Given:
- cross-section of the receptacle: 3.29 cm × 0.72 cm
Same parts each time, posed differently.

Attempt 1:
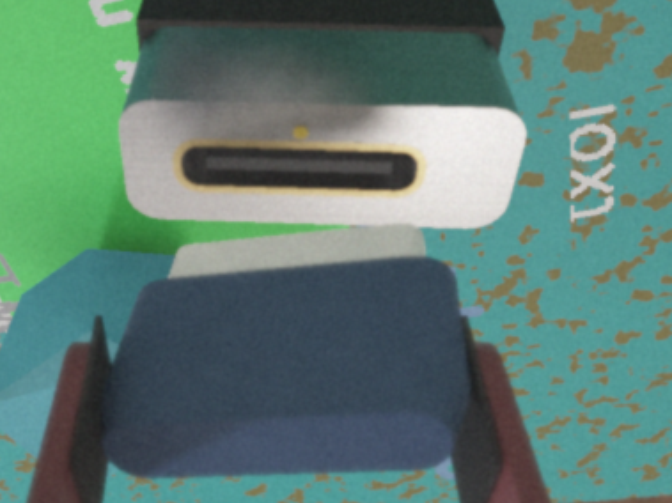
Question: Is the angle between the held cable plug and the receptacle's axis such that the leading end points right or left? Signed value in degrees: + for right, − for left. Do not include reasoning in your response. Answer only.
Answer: 4.9
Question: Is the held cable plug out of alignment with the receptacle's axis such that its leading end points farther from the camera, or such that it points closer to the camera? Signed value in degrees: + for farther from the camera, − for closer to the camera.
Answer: 5.6
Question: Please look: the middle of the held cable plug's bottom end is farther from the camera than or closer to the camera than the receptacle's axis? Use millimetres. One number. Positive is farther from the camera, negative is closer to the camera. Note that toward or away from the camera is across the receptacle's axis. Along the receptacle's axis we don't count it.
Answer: 3.4
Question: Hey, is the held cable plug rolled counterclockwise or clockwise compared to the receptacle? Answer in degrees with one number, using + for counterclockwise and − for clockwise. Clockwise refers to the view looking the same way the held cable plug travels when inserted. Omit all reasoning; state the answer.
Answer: 13.5
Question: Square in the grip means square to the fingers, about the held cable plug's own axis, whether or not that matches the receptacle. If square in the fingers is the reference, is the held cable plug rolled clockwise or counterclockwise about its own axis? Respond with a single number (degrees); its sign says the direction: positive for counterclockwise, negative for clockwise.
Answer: 13.0
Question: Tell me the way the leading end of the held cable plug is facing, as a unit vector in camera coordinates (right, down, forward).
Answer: [0.13, -0.56, 0.82]

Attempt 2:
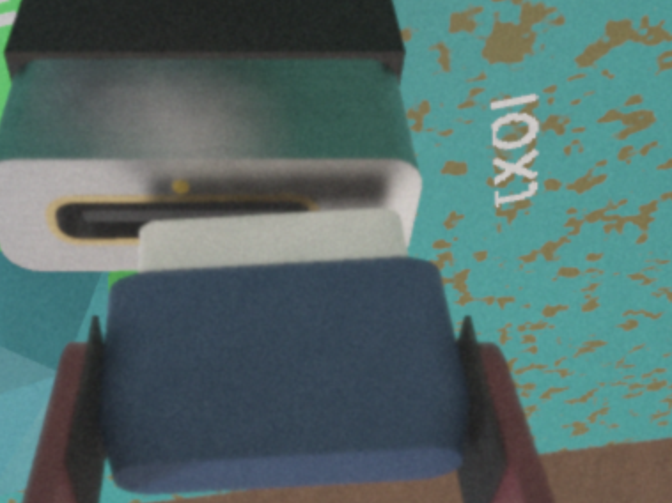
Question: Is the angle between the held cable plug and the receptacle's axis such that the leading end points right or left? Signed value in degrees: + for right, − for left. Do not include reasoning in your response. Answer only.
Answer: -1.6
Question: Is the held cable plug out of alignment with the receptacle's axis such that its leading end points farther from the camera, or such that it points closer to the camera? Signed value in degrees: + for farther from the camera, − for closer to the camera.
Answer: -4.5
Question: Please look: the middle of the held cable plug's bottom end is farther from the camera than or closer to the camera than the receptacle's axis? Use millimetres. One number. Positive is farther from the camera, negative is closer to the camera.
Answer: -1.9
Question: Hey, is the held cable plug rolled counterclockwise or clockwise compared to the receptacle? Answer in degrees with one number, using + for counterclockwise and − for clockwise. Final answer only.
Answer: 3.1
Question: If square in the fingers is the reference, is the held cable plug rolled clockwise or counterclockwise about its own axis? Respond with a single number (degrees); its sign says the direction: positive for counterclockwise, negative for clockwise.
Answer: 2.4
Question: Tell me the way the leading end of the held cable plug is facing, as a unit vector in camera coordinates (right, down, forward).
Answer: [-0.04, -0.76, 0.64]

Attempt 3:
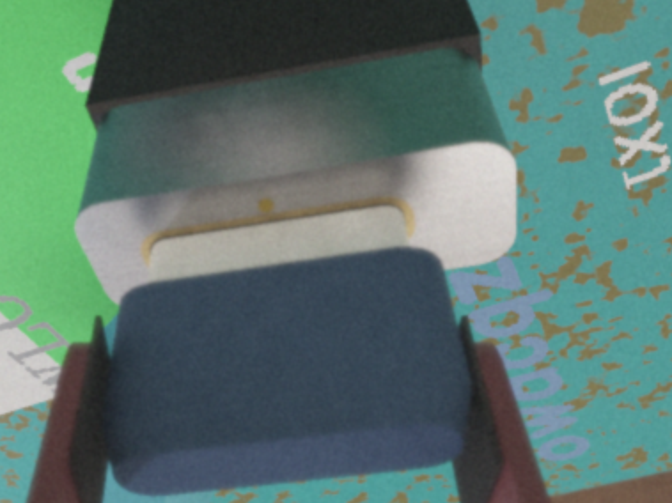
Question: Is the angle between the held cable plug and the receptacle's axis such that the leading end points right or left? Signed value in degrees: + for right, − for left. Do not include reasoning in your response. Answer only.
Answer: 0.0
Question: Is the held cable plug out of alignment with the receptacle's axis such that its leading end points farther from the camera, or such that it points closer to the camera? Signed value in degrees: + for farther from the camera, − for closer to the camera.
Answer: -0.2
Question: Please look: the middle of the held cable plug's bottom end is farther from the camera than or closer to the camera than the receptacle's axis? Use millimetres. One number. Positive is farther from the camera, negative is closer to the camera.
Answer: -0.2
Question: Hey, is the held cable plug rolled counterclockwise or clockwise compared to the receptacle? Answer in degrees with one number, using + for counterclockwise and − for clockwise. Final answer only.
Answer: 0.0
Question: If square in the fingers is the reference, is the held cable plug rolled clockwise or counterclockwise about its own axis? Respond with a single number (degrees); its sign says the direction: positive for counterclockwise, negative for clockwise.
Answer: 12.2
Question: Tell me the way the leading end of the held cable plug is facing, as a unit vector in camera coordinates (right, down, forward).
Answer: [0.00, -0.67, 0.74]

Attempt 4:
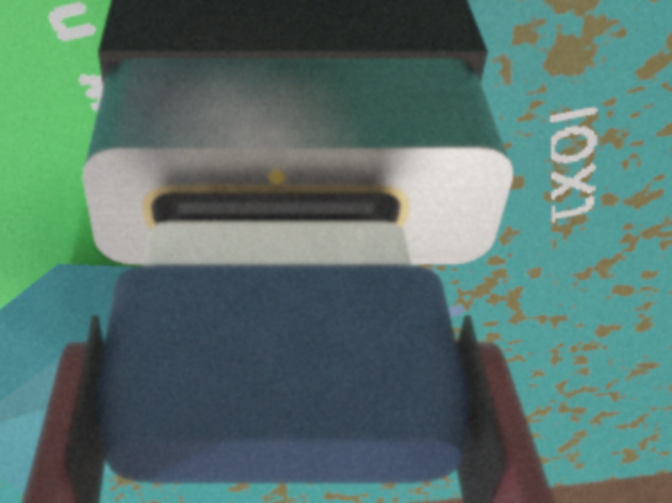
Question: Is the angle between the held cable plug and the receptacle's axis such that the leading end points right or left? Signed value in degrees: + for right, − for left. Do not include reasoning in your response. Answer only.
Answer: 0.0
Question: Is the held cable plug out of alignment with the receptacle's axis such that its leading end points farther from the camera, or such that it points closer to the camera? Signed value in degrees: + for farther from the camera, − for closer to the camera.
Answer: 0.0
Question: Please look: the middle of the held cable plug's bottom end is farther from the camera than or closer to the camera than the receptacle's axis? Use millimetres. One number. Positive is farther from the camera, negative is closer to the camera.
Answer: 0.0
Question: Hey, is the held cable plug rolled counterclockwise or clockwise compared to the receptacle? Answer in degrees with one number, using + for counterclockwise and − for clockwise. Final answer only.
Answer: 0.0
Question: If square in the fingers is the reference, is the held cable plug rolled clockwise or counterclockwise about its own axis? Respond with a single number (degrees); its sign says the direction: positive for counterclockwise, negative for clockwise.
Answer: 0.0
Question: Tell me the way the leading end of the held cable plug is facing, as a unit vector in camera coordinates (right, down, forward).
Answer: [0.00, -0.67, 0.74]

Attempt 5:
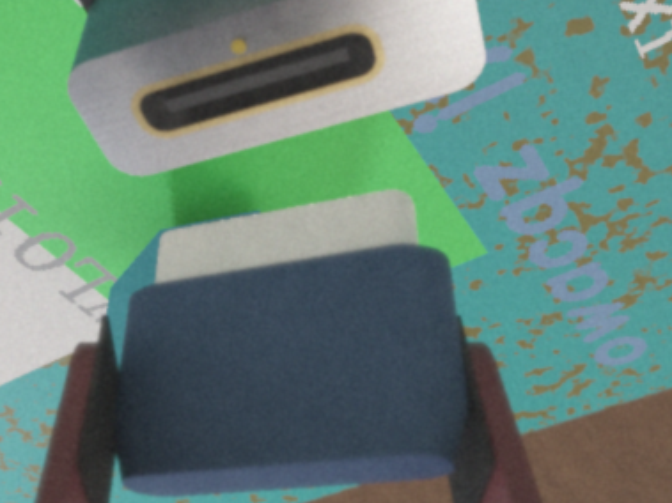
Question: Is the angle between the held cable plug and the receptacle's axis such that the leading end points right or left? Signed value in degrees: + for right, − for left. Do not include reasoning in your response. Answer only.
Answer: 2.3
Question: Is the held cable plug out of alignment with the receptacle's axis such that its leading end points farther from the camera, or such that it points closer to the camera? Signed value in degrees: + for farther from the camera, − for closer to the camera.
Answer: -12.5
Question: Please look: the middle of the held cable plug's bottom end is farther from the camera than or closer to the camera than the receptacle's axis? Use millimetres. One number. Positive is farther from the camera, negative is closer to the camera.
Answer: 7.7
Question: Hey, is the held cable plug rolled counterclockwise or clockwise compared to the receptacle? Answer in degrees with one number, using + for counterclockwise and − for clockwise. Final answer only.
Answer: 1.8
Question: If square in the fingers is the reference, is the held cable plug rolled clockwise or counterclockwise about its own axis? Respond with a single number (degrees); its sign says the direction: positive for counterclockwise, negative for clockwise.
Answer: 21.5
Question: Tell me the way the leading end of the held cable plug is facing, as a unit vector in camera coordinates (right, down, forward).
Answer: [0.03, -0.82, 0.57]

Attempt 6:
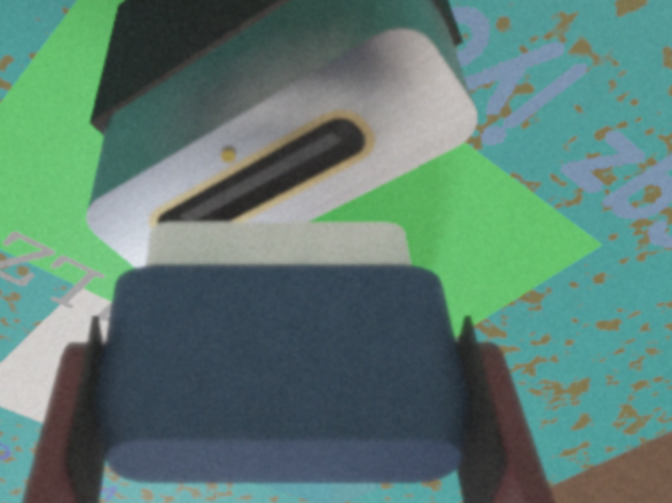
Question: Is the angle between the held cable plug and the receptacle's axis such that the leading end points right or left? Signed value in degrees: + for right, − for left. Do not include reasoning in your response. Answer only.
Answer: 0.0
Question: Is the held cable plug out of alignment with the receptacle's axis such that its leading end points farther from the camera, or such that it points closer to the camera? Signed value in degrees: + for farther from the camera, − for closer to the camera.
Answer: 0.0
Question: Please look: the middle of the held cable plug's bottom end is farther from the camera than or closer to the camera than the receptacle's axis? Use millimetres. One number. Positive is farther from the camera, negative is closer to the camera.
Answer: 0.1
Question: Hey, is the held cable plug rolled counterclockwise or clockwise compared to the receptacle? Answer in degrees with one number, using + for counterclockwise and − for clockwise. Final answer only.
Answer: -36.2
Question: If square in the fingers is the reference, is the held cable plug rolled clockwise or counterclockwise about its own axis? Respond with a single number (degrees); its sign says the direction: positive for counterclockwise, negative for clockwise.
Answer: 0.0
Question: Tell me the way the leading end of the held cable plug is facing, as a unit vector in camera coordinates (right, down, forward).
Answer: [0.00, -0.67, 0.74]

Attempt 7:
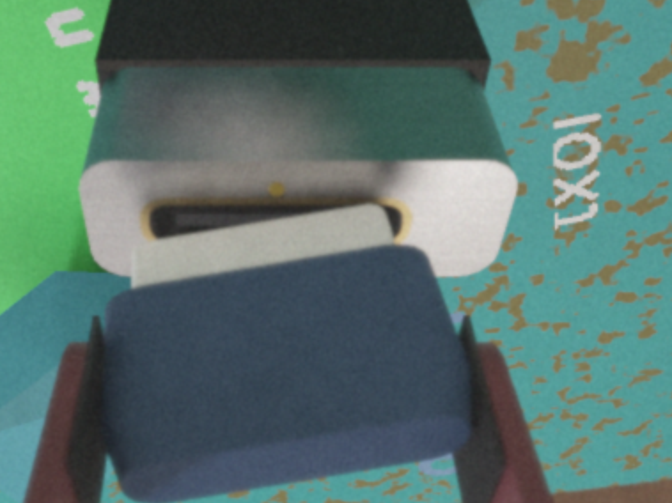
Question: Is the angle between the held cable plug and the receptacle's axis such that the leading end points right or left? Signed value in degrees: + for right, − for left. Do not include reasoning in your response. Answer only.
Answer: -6.3
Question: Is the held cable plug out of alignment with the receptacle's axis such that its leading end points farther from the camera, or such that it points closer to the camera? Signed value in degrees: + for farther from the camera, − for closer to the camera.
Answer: -0.4
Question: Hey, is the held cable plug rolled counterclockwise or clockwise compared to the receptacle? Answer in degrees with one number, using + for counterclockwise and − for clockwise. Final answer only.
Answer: 7.2
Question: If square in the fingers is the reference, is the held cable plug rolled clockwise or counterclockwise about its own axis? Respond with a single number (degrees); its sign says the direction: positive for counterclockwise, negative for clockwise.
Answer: 7.2
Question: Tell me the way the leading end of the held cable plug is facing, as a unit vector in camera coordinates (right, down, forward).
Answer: [-0.11, -0.67, 0.73]

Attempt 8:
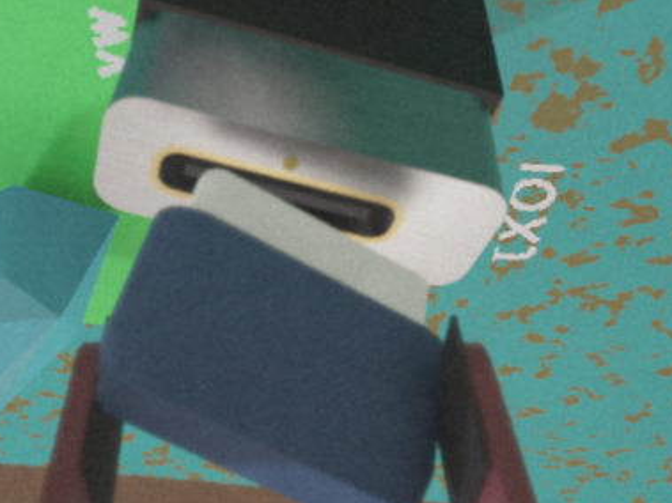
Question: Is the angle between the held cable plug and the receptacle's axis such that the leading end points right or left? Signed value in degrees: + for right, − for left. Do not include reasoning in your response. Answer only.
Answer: 8.2
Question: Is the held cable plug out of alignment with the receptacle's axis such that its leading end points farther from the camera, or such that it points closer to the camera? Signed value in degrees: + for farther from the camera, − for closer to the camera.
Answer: -2.5
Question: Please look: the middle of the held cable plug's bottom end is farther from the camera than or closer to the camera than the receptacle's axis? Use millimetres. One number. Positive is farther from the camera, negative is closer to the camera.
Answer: -1.8
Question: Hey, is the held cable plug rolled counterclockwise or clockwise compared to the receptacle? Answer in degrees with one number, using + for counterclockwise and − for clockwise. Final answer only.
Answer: -13.0
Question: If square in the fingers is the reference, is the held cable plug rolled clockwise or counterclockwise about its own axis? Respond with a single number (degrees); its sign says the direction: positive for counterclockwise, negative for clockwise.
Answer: -26.9
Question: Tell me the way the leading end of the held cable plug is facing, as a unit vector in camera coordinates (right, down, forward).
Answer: [0.24, -0.70, 0.67]
